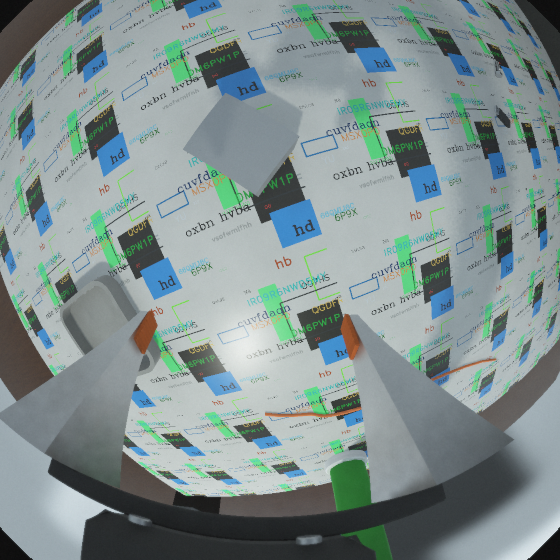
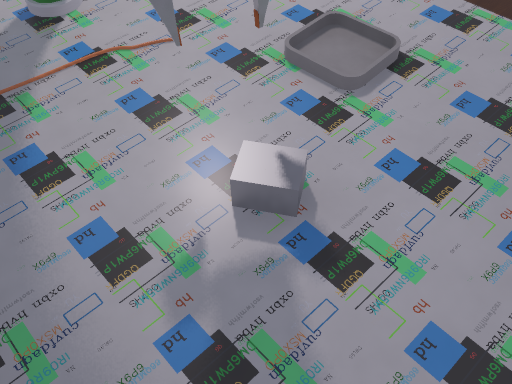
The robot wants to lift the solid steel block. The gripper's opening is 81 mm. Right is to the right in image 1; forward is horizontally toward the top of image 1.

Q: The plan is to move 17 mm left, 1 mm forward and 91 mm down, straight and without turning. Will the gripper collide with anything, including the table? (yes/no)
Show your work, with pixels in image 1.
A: Path of the gripper's tip: (245, 321) to (235, 264)
Height above the table: 145 mm to 53 mm
Nothing is in the way.
Answer: no
